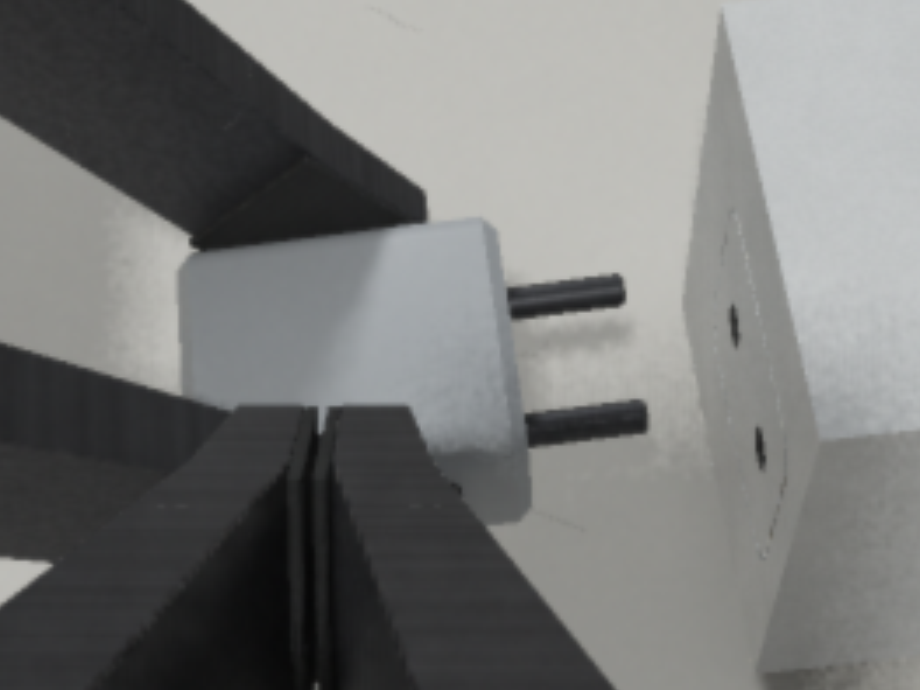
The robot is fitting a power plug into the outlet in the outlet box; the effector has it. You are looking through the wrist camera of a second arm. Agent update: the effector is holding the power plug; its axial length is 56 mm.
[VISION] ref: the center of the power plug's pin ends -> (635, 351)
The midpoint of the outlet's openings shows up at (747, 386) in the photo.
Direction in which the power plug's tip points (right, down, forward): [0.99, -0.12, -0.02]
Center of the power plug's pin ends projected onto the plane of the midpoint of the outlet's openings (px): (757, 337)
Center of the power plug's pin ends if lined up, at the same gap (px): (630, 399)
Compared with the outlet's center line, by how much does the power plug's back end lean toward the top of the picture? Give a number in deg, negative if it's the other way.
-1
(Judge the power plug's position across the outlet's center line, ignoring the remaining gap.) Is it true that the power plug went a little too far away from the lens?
No
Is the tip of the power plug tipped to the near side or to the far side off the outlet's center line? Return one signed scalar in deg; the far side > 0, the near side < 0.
-1
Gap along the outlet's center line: 0.0156 m
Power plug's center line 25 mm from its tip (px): (438, 376)
